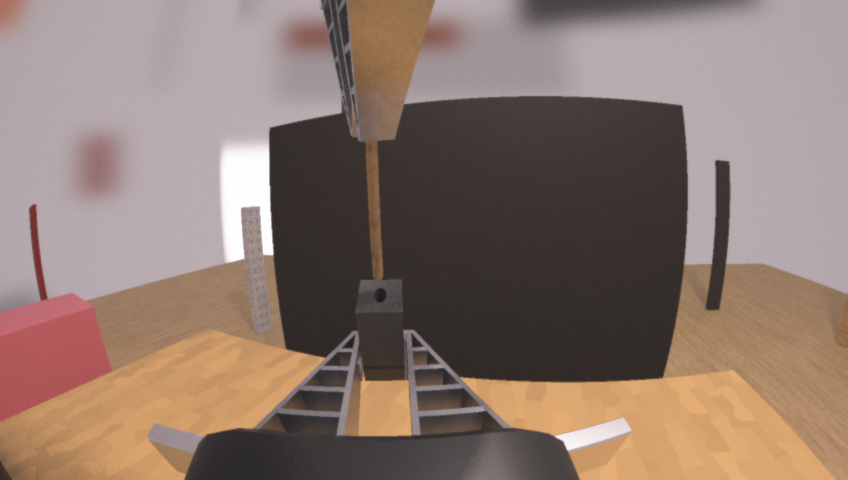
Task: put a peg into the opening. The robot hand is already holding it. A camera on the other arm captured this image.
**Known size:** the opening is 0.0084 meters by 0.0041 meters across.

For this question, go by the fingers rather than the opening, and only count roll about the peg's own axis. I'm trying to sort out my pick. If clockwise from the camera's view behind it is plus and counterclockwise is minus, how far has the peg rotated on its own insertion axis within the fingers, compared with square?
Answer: 17°
